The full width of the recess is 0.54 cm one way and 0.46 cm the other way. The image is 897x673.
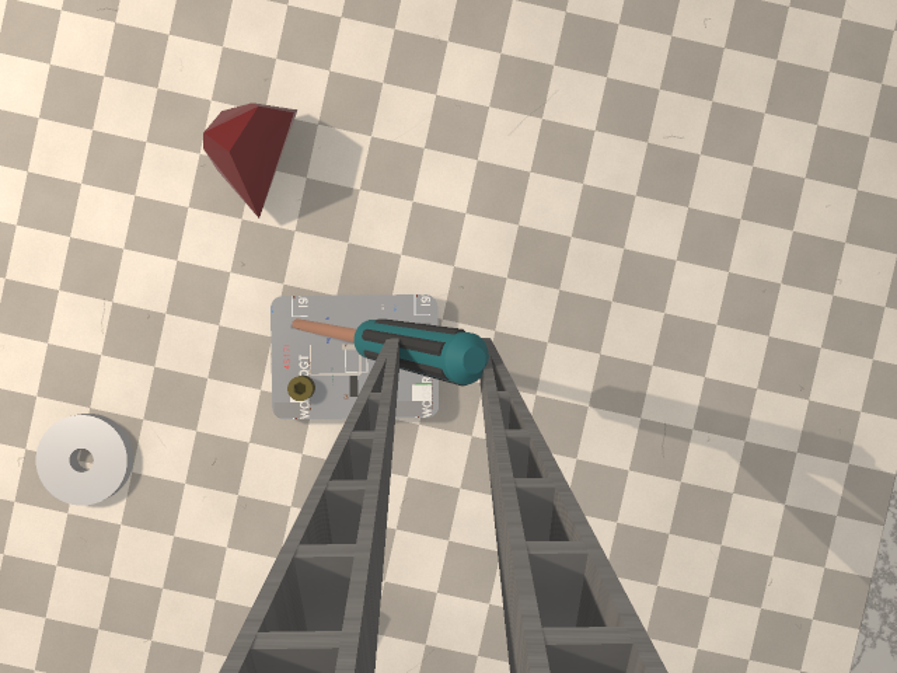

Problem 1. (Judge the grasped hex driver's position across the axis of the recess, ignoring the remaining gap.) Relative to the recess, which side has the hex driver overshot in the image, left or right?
Left

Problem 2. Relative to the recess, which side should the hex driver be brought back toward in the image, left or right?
Right

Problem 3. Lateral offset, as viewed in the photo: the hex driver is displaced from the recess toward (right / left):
Left

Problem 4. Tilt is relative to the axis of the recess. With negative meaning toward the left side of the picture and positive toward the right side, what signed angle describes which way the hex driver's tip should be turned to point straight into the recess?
+31°

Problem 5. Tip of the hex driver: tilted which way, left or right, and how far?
31° to the left

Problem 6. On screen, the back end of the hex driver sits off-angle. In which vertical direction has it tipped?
Down

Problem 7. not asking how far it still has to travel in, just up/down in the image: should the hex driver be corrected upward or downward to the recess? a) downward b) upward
a
